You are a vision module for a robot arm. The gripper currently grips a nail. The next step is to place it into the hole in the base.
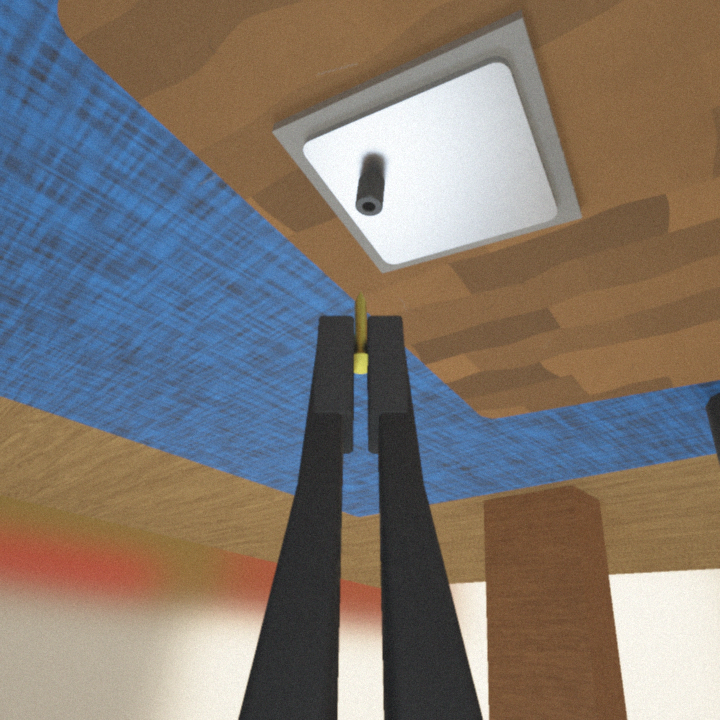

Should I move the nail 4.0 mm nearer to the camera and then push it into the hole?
Not yet. Swing the nail's back end 4 deg to the left and 15 deg further from the camera, pivoting on its tip. Then make that move, and guide it straight in.
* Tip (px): (360, 291)
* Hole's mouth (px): (368, 207)
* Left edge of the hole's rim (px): (362, 206)
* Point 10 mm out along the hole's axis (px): (366, 230)
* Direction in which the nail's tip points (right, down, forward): [0.00, -0.71, 0.71]
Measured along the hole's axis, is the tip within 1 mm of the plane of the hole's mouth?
No
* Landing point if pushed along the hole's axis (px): (369, 216)
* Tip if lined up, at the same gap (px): (360, 283)
